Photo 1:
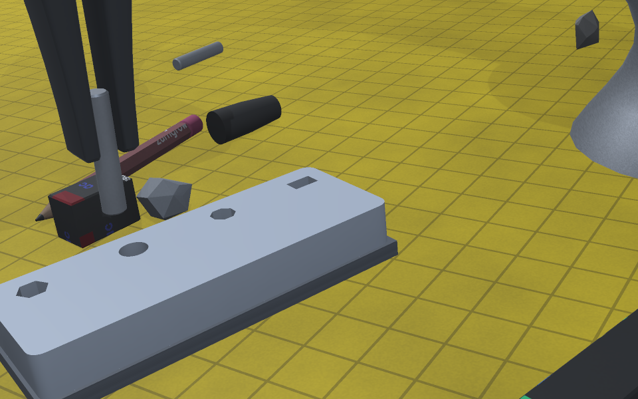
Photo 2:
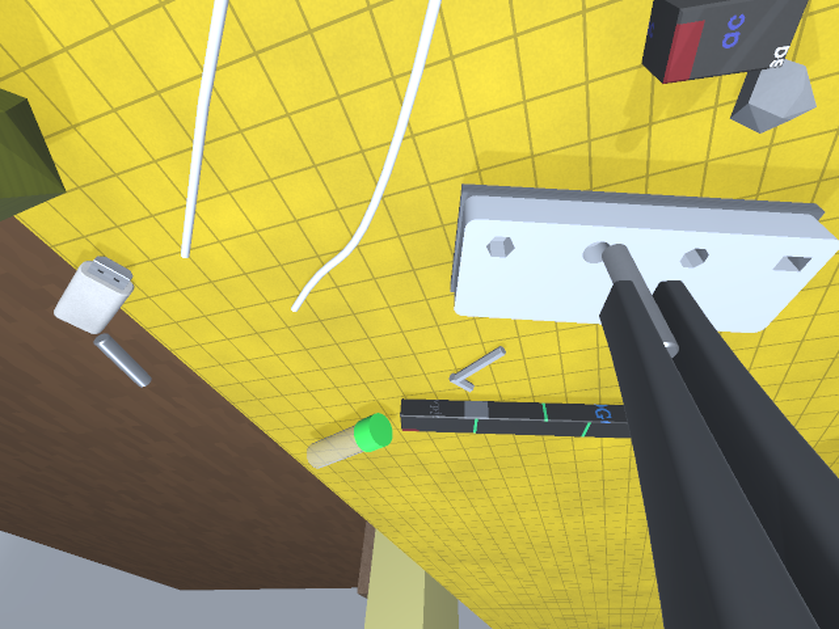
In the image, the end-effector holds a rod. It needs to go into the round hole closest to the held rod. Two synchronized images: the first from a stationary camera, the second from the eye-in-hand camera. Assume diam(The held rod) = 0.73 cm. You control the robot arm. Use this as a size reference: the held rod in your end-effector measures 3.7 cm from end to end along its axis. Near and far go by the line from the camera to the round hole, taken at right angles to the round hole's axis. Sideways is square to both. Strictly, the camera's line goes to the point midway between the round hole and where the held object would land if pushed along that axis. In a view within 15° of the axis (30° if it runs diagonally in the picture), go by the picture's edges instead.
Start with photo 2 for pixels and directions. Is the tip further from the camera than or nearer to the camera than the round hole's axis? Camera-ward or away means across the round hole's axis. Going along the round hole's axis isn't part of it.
Nearer
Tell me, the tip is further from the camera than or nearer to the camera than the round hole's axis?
Nearer
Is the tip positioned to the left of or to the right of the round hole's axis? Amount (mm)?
Right, 4.4 mm
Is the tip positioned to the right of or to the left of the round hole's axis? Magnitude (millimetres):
Right, 4.4 mm
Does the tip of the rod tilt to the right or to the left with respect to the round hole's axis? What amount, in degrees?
Left, 1°
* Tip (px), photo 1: (114, 210)
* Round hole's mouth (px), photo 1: (133, 249)
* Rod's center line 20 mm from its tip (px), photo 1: (104, 148)
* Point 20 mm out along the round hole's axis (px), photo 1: (120, 188)
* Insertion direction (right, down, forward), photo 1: [0.10, 0.90, 0.43]
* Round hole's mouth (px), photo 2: (597, 252)
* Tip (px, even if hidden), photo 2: (613, 252)
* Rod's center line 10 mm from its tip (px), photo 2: (625, 275)
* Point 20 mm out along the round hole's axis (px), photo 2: (613, 295)
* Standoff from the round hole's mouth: 10.1 mm
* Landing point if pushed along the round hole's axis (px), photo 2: (605, 232)
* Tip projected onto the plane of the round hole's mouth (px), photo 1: (121, 240)
